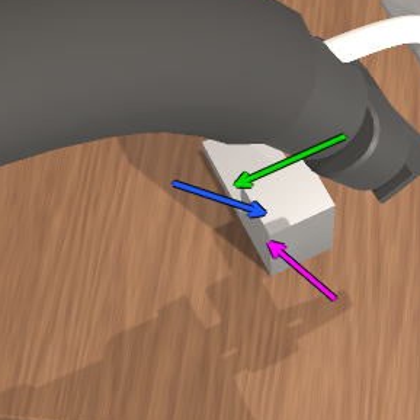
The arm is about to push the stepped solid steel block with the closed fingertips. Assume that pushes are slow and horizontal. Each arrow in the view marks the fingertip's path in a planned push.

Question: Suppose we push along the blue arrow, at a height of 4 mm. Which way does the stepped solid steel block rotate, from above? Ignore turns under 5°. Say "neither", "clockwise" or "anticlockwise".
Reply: clockwise
